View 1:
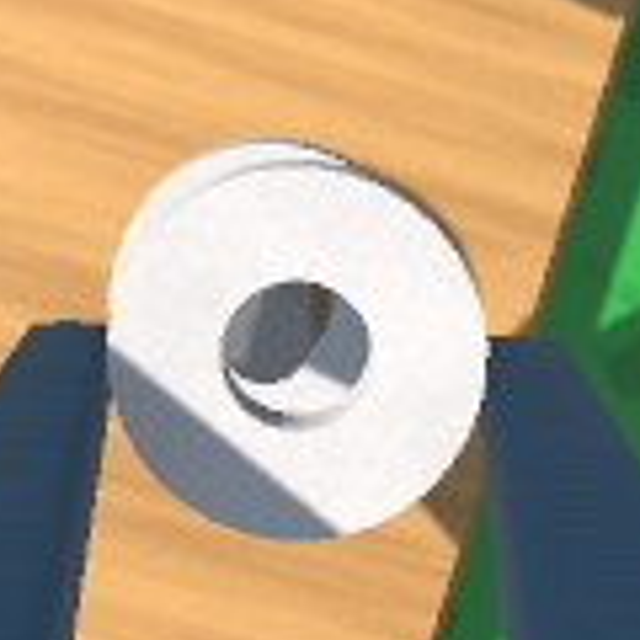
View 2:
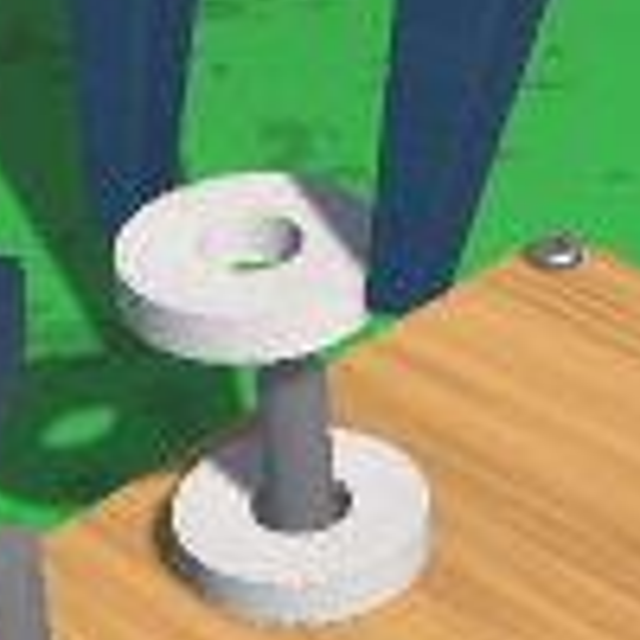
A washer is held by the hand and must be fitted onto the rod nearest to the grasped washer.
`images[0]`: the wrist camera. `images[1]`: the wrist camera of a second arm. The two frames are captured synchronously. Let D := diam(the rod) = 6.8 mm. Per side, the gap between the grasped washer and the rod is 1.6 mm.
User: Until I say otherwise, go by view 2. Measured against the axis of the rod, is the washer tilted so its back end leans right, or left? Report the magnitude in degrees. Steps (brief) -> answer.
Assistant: Leading end at [254, 289]
10 mm back along its center line: [246, 197]
If it were straight, that would be at [246, 197]
The difference has a component of 0.0 px right
At about 10.95 px/mm, that's 0.0 / 10.95 = 0.0 mm
Its back end leans asin(0.0 / 10) = 0° that way
So: 0°
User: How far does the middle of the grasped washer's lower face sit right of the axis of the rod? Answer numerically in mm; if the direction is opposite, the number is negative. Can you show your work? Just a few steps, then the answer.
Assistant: Leading end at [254, 289], rod at [291, 372]
Gap along the axis ≈ 9.8 mm
Pushed straight on, it lands at [261, 376]
Its miss has a component of 30.0 px left
Scale that way ≈ 10.54 px/mm
Offset = 30.0 / 10.54 = 2.8 mm
So: -2.8
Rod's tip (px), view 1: [265, 337]
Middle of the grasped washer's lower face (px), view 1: [296, 341]
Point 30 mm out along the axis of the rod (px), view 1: [256, 430]
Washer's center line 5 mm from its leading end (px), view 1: [296, 355]
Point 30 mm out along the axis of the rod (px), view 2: [270, 97]
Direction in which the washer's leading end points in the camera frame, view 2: [0.02, 0.88, 0.48]
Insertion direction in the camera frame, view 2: [0.02, 0.88, 0.48]
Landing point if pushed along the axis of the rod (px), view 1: [297, 316]
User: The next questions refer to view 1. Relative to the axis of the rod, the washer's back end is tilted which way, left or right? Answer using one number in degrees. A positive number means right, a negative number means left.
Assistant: 0
